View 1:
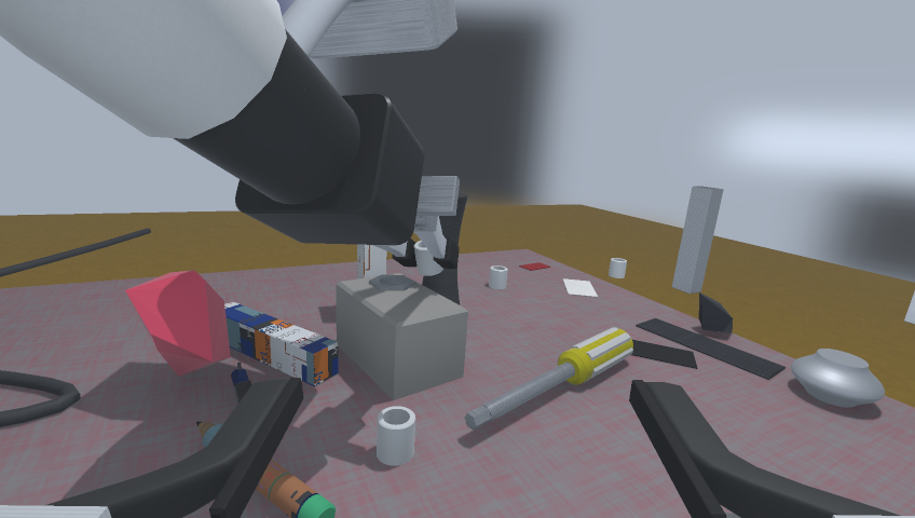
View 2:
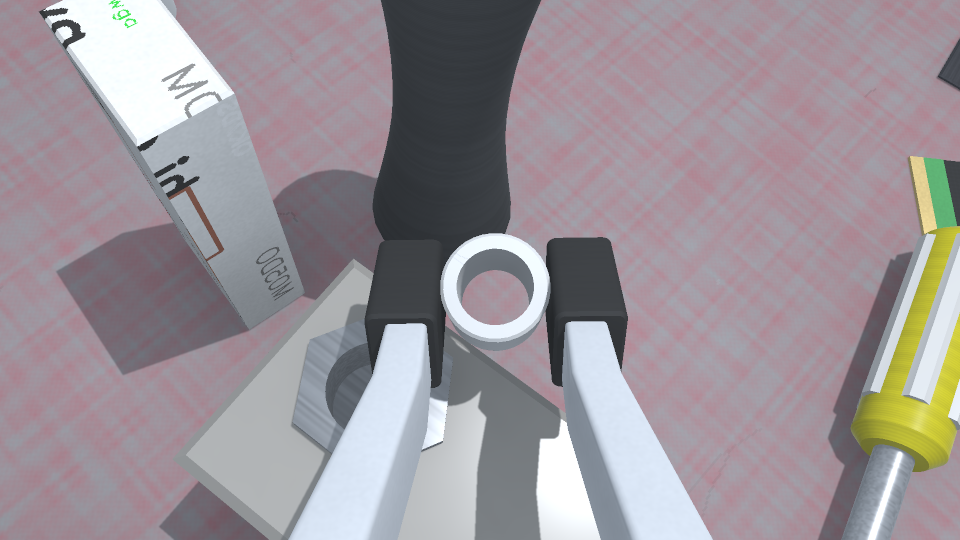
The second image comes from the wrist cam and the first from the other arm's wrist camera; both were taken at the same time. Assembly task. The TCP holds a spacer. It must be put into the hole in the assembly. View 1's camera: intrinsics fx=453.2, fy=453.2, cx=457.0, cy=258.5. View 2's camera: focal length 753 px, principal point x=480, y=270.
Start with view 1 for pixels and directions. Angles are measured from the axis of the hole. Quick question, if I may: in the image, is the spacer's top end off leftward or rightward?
It is off 10.4° leftward.
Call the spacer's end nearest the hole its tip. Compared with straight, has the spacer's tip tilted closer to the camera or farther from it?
Farther from the camera.
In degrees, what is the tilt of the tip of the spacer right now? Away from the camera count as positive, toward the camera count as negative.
+10.0°
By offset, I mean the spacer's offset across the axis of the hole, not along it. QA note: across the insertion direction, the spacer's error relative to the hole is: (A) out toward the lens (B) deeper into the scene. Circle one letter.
B
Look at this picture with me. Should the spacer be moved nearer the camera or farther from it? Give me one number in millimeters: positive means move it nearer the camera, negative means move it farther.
+5.5 mm
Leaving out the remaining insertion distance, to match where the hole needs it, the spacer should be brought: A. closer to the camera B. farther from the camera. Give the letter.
A
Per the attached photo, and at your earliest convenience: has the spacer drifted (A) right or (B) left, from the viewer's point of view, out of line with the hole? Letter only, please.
A
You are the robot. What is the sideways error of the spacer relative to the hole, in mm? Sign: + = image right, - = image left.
+24.3 mm
